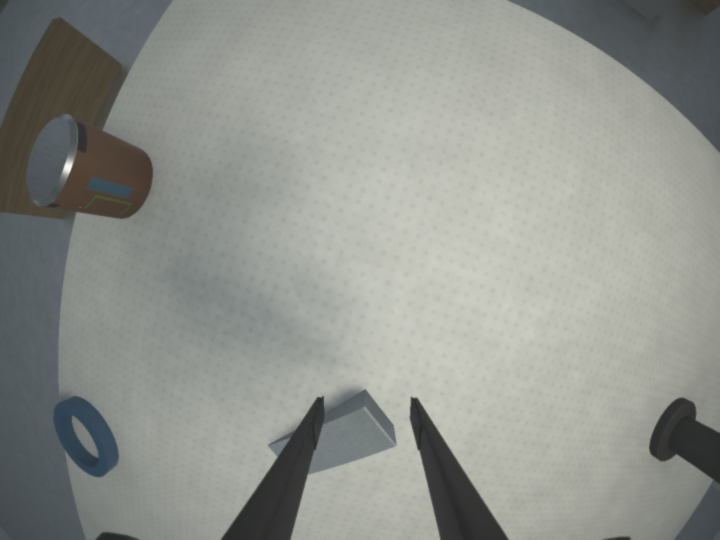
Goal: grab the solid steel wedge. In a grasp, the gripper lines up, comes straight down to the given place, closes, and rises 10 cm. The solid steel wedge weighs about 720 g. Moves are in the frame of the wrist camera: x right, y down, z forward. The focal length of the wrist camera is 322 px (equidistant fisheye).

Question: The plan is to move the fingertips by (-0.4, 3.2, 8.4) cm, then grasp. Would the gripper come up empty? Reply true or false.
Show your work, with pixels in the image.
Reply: Open fingertips: (331, 400) and (388, 400)
Their height above the table: 1.9 cm
Way in: clear.
The fingers overlap it by 1.6 cm from their tips.
They meet a corner or a slope.
That's too steep for friction to hold.
Answer: true
